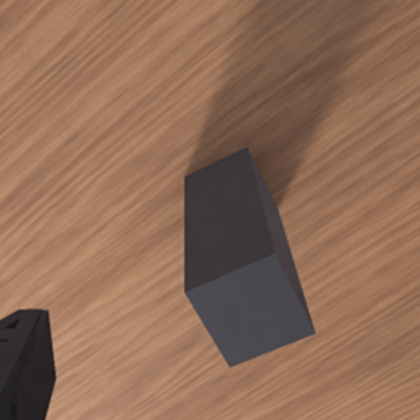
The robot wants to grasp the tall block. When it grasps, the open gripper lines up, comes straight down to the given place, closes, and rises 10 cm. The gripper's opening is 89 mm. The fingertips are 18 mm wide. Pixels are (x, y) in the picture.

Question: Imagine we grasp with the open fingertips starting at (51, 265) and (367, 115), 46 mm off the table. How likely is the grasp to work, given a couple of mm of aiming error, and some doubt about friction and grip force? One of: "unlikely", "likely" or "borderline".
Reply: borderline
